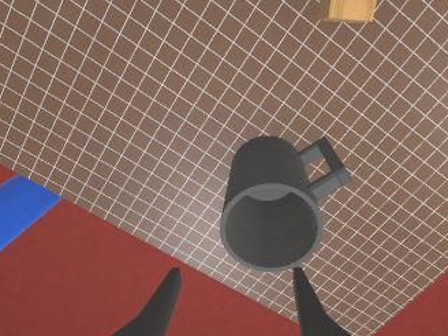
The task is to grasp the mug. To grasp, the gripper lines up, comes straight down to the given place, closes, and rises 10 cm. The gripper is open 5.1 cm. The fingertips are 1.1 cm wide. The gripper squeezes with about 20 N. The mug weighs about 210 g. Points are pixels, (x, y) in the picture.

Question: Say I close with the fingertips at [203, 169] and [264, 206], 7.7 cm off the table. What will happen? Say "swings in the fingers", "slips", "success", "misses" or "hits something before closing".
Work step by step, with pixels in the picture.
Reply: Way in: clear.
The fingers overlap it by 2.6 cm from their tips.
Width at the pads: 0.3 cm
Once gripped, the pads press on it head-on.
Weight: about 210 g
Center of mass: [275, 187], 3.5 cm horizontally from the middle of where it's gripped
The pads can hold that.
Answer: success
